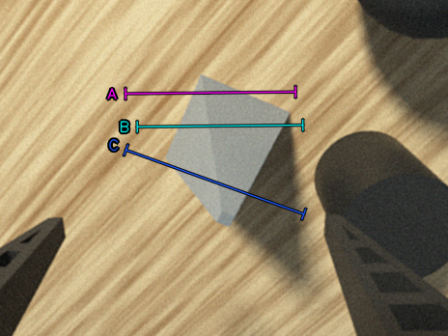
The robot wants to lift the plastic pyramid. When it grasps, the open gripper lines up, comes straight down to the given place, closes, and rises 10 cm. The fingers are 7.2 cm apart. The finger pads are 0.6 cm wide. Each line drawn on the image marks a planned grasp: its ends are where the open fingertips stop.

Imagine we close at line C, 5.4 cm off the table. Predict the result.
It's held firmly, and lifts cleanly.
